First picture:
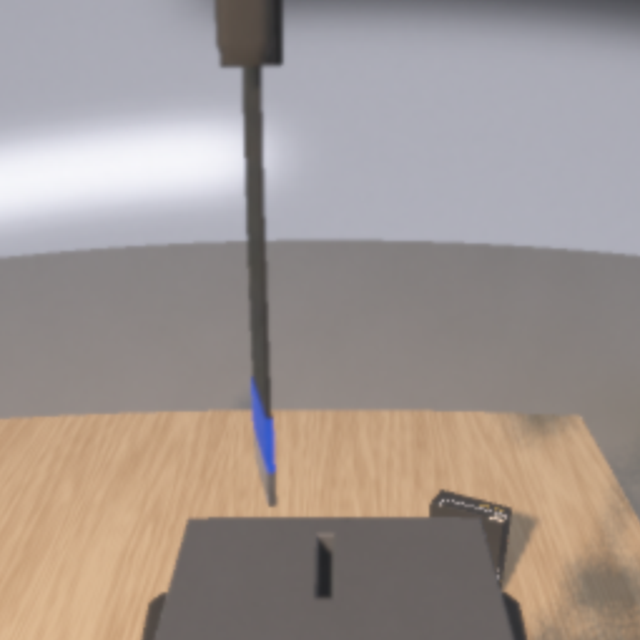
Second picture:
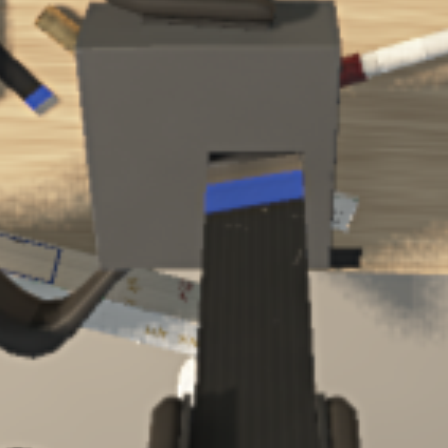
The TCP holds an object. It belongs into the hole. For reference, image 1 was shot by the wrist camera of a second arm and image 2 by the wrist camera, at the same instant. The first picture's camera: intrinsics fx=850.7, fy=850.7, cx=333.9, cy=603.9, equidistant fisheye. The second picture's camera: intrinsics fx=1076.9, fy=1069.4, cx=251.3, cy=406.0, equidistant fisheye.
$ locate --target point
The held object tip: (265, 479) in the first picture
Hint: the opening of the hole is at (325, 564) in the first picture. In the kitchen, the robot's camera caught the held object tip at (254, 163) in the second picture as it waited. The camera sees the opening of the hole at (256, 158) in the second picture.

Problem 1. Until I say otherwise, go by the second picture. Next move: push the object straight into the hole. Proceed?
Not yet. Turn the object 11° clockwise, as seen from its rear end. Shift the object 0.66 cm away from the camera. Then slide it straight in.
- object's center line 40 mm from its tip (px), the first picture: (252, 110)
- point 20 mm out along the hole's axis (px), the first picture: (324, 407)
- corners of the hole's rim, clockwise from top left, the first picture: (318, 535), (332, 535), (332, 596), (316, 596)
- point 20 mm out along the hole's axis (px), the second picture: (256, 242)
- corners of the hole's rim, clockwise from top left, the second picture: (209, 153), (303, 153), (302, 164), (210, 164)
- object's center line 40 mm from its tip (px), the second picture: (254, 375)
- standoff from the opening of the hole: 1.15 cm
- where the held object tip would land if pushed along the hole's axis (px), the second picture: (254, 119)
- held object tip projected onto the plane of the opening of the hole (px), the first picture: (269, 565)
